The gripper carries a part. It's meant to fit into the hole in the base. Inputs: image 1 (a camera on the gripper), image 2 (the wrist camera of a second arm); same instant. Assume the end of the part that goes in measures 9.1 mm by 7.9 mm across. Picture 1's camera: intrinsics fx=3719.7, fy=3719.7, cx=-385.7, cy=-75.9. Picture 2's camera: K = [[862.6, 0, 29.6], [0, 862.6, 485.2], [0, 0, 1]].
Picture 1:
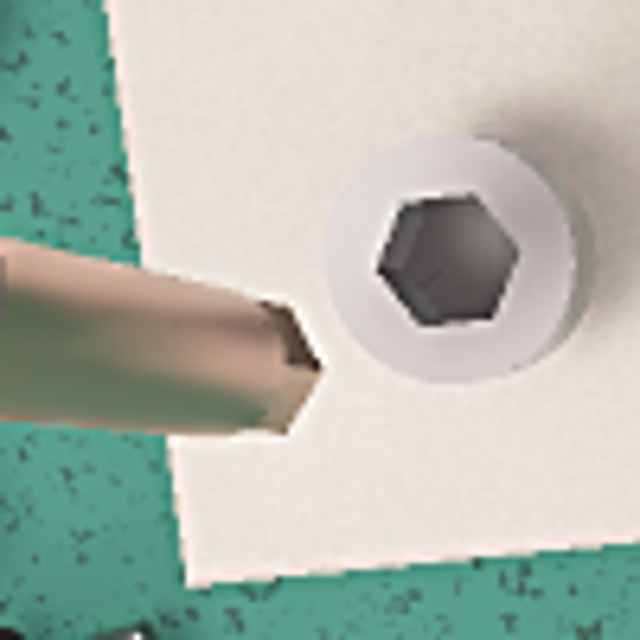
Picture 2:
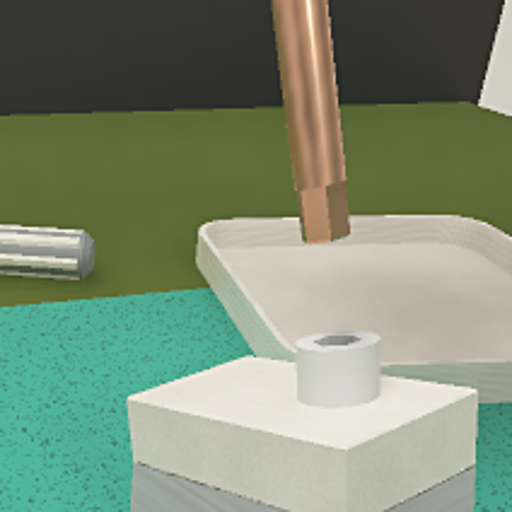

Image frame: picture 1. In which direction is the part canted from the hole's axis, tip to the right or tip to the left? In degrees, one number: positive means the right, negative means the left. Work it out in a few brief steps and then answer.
Tip at (254, 369)
30 mm back along its center line: (113, 347)
If it were straight, that would be at (140, 389)
The difference has a component of 26.7 px to the left
At about 17.78 px/mm, that's 26.7 / 17.78 = 1.5 mm
Its rear end leans asin(1.5 / 30) = 3° that way, so its tip points to the right
Final answer: 3
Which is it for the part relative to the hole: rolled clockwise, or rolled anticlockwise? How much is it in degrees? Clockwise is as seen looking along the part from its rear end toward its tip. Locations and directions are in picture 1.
Clockwise, 9°
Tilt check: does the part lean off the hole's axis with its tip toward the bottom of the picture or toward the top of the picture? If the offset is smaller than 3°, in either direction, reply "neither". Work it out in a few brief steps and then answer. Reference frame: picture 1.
Tip at (254, 369)
30 mm back along its center line: (113, 347)
If it were straight, that would be at (140, 389)
The difference has a component of 41.7 px toward the top of the picture
At about 18.25 px/mm, that's 41.7 / 18.25 = 2.3 mm
Its rear end leans asin(2.3 / 30) = 4° that way, so its tip points toward the bottom of the picture
Final answer: Down
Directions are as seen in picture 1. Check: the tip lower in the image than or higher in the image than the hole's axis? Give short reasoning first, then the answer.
Tip at (254, 369), hole at (447, 260)
Gap along the axis ≈ 22.1 mm
Pushed straight in, it lands at (322, 356)
Its miss has a component of 97.8 px toward the bottom of the picture
Scale that way ≈ 14.86 px/mm
Offset = 97.8 / 14.86 = 6.6 mm
Final answer: Lower
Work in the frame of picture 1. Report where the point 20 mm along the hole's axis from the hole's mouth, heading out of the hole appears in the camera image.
(396, 263)
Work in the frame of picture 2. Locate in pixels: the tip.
(326, 239)
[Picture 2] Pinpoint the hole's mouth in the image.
(337, 340)
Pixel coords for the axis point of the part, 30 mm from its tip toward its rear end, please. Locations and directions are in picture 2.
(306, 69)
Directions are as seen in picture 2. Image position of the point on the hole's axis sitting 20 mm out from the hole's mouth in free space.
(335, 242)
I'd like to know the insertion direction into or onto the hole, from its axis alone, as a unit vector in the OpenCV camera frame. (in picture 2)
[0.15, 0.92, 0.36]
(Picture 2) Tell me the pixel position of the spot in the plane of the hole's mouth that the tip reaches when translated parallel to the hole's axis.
(328, 354)
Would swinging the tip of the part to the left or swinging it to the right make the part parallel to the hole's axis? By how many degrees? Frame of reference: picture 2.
Left, 5°
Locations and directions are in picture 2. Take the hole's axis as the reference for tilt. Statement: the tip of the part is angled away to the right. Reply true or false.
true
